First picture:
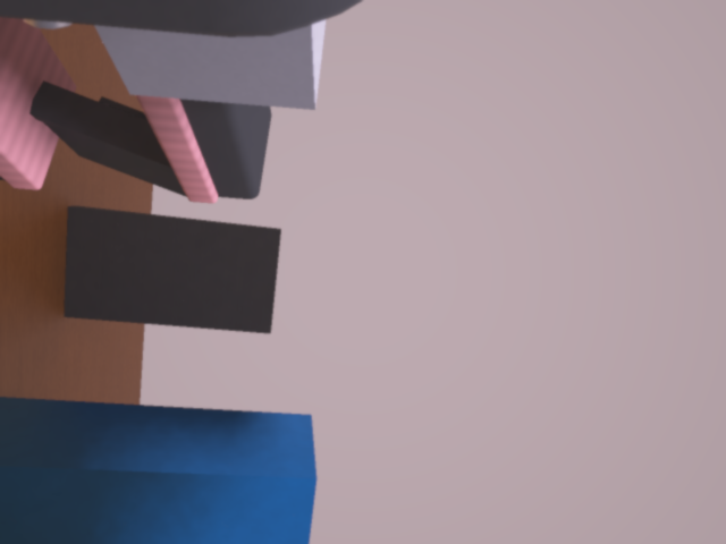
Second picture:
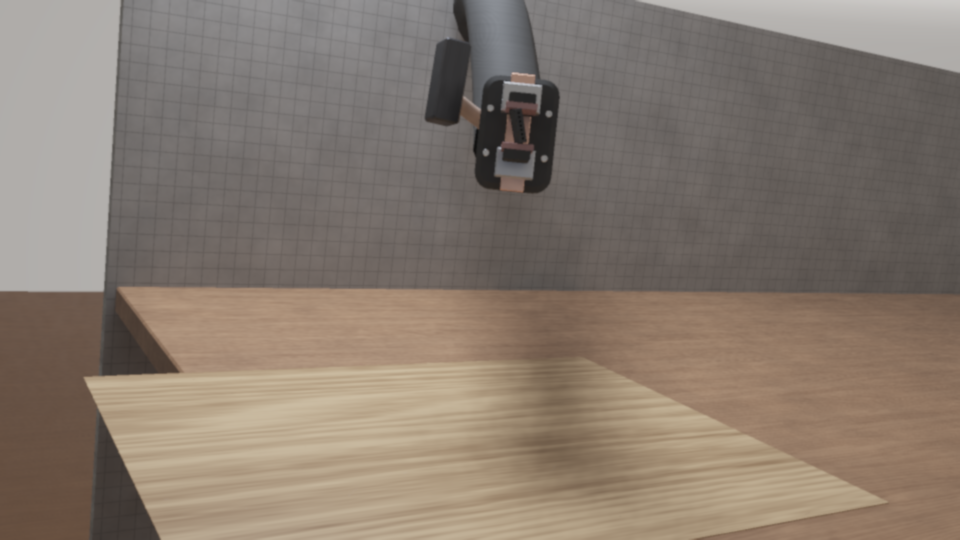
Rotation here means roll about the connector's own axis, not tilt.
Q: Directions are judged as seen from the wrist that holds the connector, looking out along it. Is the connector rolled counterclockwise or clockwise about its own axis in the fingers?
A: clockwise
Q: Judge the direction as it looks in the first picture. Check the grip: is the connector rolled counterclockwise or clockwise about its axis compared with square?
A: clockwise
